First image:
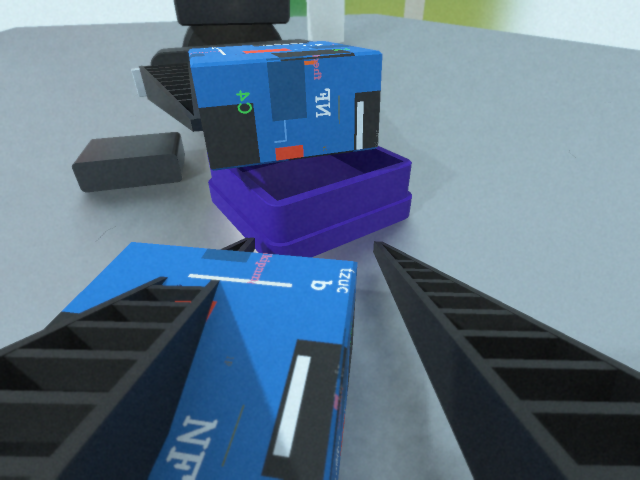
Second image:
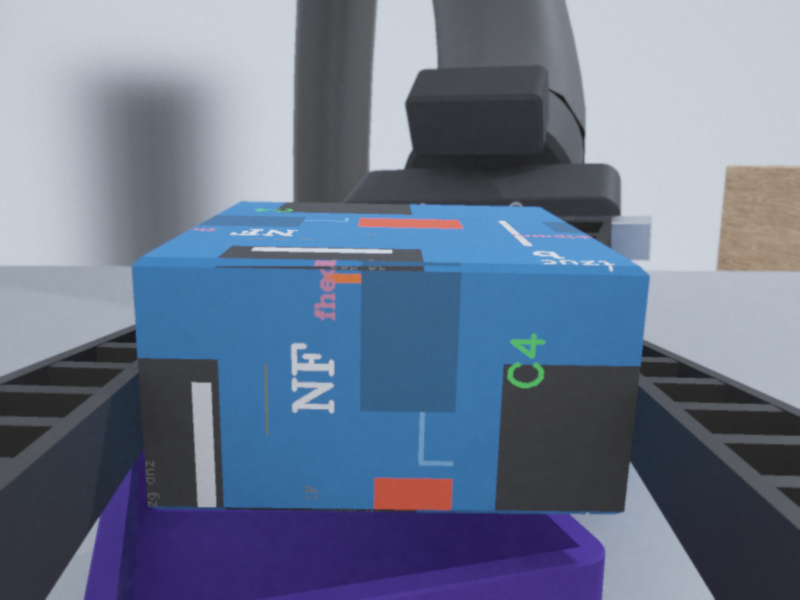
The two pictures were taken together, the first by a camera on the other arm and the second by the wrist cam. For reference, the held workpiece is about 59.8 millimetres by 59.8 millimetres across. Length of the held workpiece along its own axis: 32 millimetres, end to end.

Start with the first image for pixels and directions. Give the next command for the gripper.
Tilt the held workpiece's top 3.0° closer to the camera, pivoting on its leading end. Twist it 16.4° counterclockwise, as seen from its top. Shift the held workpiece 9.9 mm right and 4.5 mm farther from the camera. Then slide it straight in.

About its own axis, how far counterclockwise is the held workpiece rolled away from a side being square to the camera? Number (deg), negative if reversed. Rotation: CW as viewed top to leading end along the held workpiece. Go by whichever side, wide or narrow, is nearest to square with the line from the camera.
10.8
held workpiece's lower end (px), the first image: (280, 137)
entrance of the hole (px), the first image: (305, 154)
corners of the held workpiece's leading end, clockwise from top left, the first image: (205, 127), (325, 114), (374, 148), (213, 170)
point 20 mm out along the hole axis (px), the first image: (303, 108)
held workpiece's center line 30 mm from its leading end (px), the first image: (273, 56)
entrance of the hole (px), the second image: (322, 480)
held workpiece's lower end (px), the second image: (387, 419)
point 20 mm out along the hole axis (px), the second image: (321, 364)
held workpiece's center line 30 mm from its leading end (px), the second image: (391, 240)
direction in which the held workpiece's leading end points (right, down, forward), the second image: [-0.02, 0.97, 0.24]
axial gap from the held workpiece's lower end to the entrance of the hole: 9.9 mm
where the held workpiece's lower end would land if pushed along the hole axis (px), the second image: (387, 475)
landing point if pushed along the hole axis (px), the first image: (282, 159)

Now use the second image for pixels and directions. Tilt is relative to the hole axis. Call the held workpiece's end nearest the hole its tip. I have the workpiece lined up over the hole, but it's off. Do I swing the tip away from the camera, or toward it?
Toward the camera.

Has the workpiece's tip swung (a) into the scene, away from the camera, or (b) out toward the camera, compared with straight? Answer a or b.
a
